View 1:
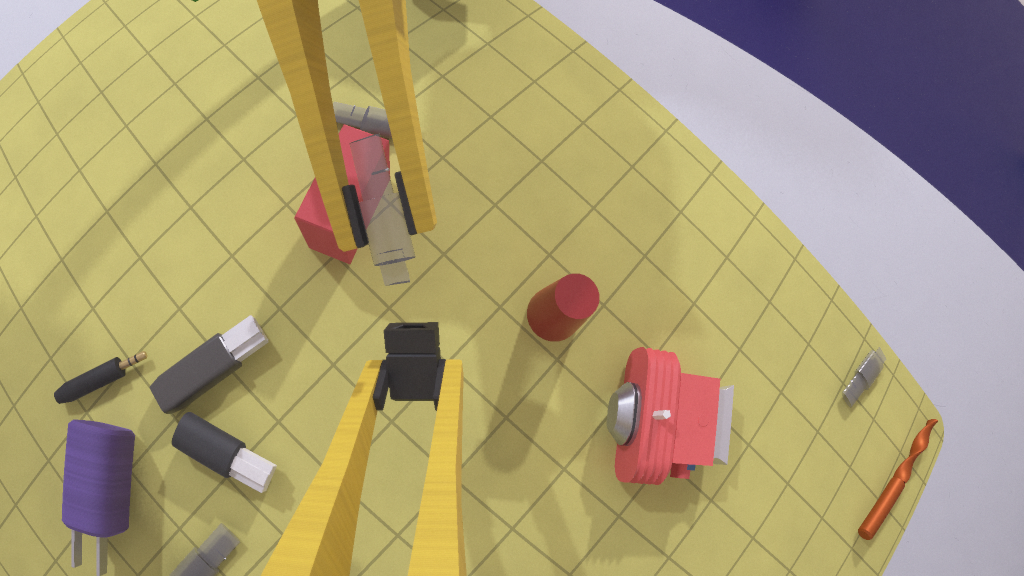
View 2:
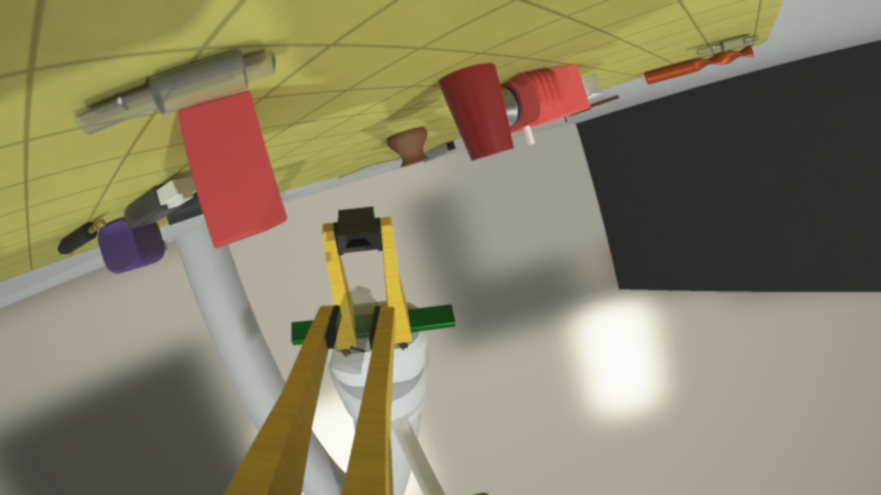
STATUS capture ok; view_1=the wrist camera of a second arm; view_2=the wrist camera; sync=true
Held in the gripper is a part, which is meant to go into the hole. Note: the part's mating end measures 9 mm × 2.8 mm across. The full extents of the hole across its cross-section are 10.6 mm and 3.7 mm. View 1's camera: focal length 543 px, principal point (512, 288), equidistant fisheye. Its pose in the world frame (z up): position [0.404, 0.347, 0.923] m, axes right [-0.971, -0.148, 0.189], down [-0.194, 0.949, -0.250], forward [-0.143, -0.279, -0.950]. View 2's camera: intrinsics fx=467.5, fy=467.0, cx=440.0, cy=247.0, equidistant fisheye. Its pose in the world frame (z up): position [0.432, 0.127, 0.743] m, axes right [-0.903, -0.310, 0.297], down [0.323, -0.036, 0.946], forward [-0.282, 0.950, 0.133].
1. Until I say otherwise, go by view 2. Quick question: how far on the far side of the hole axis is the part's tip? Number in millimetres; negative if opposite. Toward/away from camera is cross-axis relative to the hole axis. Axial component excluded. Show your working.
View 2: leading end at (363, 289), hole at (358, 242)
View 1: leading end at (400, 282), hole at (411, 326)
Let g be the gap along the axis, d the offset away from view 2's camera, and s the offset to the right in view 2
s ≈ 0.8 mm
In view 2 it looks 18.4 mm out along the axis: 0.52 g + 0.85 d = 18.4
In view 1 it looks 12.5 mm out along the axis: 0.96 g - 0.27 d - 0.07 s = 12.5
Solving: g = 16.4 mm, d = 11.6 mm
Answer: 11.6

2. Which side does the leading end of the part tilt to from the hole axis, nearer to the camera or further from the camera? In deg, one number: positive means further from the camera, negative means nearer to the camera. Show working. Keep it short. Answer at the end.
Leading end at (363, 289)
30 mm back along its center line: (350, 343)
If it were straight, that would be at (367, 342)
The difference has a component of 1.5 px further from the camera
At about 2.09 px/mm, that's 1.5 / 2.09 = 0.7 mm
Its rear end leans asin(0.7 / 30) = 1° that way, so its leading end points nearer to the camera
Answer: -1

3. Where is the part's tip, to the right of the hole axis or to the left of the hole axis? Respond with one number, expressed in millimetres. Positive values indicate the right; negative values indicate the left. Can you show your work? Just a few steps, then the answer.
Leading end at (363, 289), hole at (358, 242)
Gap along the axis ≈ 16.3 mm
Pushed straight in, it lands at (361, 266)
Its miss has a component of 2.0 px to the right
Scale that way ≈ 2.4 px/mm
Offset = 2.0 / 2.4 = 0.8 mm
Answer: 0.8

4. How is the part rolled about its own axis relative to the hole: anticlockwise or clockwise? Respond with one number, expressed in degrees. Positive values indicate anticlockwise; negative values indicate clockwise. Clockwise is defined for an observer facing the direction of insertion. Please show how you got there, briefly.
Across its leading end, its midline runs from (352, 286) to (373, 292)
Matched to the hole, that would run from (352, 289) to (373, 289)
So it's rolled about 21° clockwise
Answer: -21

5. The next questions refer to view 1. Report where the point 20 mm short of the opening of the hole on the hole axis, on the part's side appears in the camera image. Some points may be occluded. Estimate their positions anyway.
(406, 262)

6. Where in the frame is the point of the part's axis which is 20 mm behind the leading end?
(382, 214)

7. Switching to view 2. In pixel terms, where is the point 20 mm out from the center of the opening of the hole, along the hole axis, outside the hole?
(359, 271)

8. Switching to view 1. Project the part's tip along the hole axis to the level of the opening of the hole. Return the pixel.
(404, 337)
